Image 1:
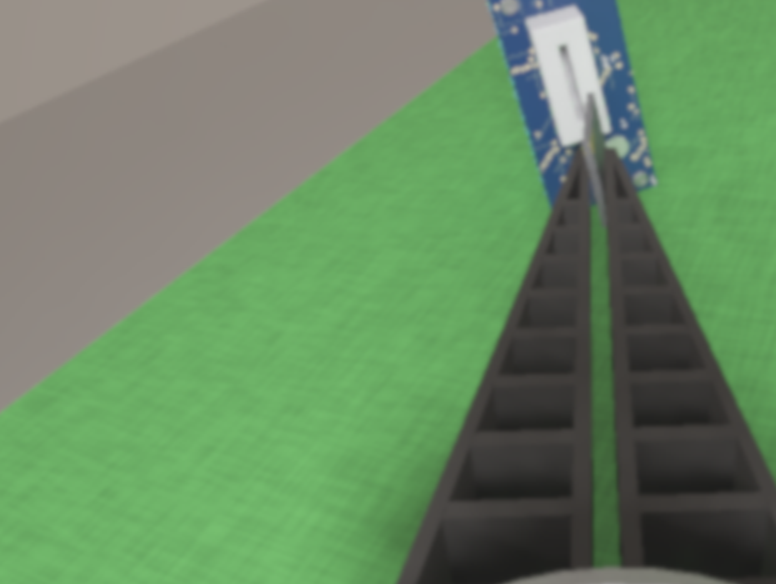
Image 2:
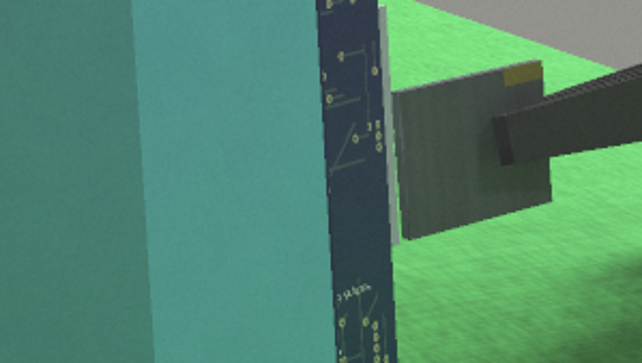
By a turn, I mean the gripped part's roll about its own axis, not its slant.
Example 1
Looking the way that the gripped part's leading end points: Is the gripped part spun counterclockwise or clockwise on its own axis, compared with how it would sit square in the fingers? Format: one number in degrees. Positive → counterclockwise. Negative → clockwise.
11
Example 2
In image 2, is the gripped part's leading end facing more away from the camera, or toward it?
Toward
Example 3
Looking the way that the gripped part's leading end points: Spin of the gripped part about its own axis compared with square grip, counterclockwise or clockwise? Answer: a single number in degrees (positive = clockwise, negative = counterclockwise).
-11
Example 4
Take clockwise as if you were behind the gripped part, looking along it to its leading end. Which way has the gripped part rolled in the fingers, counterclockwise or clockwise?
Counterclockwise
